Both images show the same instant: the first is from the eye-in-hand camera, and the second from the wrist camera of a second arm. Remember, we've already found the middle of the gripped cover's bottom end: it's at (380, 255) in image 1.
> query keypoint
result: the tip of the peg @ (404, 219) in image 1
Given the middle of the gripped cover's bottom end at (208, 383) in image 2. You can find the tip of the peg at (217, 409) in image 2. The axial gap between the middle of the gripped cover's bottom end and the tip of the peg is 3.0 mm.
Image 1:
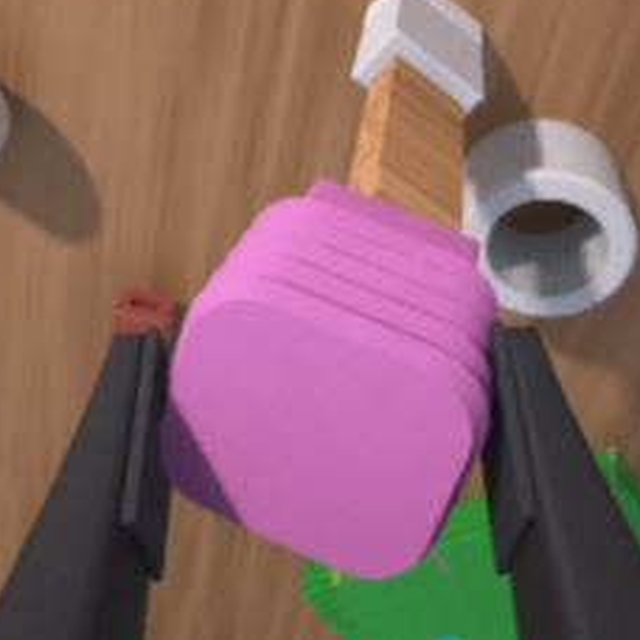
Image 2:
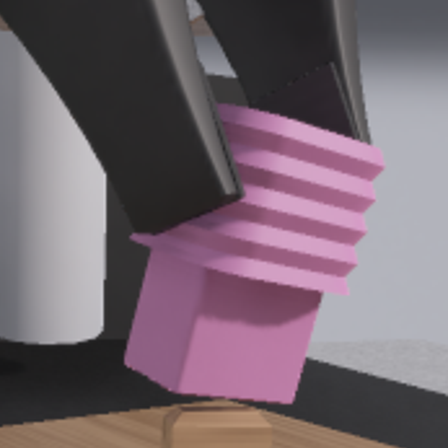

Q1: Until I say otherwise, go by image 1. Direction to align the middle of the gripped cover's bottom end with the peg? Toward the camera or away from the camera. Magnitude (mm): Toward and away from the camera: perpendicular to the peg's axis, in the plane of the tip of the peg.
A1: 4.5 mm toward
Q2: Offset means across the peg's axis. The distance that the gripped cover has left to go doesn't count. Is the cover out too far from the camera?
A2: Yes
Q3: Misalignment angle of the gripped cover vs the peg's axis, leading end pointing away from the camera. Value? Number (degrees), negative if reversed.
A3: 9
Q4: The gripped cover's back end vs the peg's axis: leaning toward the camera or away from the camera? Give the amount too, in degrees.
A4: 9° toward
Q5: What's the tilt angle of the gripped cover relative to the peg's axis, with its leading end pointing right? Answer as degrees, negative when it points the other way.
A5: 6
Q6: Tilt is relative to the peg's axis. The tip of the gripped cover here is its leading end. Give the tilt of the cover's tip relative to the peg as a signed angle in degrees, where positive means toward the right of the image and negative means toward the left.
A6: +6°
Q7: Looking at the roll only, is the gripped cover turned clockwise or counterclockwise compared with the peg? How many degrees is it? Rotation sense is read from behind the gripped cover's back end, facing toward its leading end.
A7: 22° counterclockwise
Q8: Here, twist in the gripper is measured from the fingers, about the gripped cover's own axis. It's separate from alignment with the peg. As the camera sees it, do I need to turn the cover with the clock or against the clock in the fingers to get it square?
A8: against
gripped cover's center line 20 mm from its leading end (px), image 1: (352, 328)
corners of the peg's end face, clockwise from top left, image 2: (177, 406), (251, 407), (258, 412), (182, 411)
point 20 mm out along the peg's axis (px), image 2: (225, 280)
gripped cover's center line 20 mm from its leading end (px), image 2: (240, 262)
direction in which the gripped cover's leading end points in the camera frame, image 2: [-0.24, 0.96, 0.16]
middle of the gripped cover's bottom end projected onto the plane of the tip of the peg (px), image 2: (207, 402)
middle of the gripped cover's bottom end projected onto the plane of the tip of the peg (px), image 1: (382, 242)
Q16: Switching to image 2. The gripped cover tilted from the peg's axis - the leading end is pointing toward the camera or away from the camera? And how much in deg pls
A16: 1° away
